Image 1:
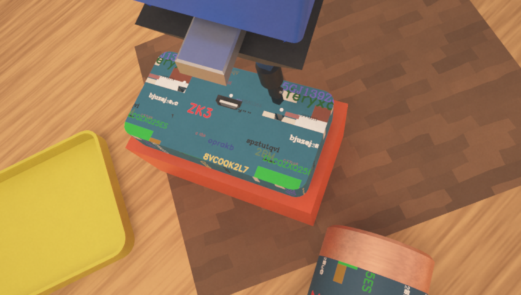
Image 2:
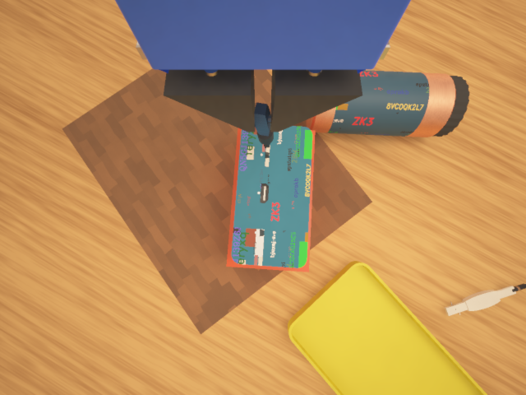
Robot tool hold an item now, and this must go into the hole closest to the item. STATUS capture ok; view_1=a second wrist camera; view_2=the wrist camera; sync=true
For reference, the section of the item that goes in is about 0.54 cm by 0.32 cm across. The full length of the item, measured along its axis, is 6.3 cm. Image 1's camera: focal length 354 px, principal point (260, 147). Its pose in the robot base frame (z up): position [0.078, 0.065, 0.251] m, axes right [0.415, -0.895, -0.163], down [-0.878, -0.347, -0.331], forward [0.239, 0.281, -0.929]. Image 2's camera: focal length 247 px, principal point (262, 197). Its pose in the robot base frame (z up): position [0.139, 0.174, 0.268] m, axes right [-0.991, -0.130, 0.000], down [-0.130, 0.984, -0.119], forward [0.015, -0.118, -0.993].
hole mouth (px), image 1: (278, 117)
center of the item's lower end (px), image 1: (278, 102)
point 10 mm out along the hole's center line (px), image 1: (276, 109)
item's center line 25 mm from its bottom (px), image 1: (269, 72)
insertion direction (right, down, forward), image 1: [0.16, 0.33, 0.93]
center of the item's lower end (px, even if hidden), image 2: (267, 145)
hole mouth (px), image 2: (267, 155)
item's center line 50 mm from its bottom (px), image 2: (262, 119)
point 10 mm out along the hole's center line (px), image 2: (267, 151)
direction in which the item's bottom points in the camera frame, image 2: [0.07, 0.07, 0.99]
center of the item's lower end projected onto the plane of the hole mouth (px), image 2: (267, 152)
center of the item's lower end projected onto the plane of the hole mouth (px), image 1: (282, 118)

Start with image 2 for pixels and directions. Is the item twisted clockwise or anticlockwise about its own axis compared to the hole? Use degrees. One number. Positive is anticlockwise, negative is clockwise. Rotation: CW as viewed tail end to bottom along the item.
-7

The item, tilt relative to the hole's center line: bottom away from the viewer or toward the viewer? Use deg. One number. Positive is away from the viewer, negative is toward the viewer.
3

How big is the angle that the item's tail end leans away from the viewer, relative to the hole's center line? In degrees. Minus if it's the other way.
-3

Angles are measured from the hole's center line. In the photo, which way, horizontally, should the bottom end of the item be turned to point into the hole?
Left

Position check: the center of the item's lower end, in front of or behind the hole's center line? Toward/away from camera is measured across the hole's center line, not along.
behind

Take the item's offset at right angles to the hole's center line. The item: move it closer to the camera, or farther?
Closer

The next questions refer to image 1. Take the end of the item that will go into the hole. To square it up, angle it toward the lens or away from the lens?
Away from the lens
